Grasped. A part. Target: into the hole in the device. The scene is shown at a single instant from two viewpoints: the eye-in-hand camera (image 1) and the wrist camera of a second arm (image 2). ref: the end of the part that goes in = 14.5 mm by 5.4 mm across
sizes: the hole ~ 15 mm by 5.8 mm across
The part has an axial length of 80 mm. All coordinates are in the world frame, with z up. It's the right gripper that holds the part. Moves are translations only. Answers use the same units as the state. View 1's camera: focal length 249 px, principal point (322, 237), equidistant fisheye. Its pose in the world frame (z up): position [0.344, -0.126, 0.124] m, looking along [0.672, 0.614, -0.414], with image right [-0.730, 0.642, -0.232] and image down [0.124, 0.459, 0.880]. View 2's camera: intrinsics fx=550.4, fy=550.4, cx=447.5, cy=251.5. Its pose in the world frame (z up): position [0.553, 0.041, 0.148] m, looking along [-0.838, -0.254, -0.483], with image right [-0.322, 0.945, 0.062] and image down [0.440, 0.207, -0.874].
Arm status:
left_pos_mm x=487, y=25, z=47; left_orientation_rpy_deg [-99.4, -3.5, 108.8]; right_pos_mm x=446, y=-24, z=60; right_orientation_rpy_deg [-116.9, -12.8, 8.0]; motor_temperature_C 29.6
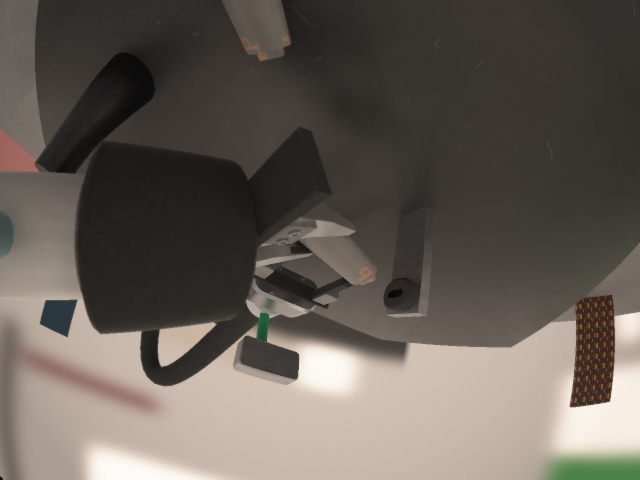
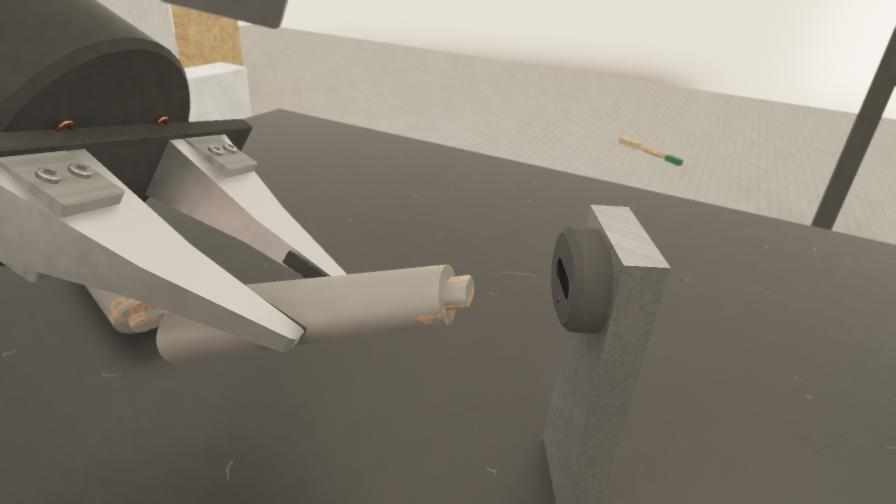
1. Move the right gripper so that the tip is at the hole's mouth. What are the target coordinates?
x=435, y=-3, z=63
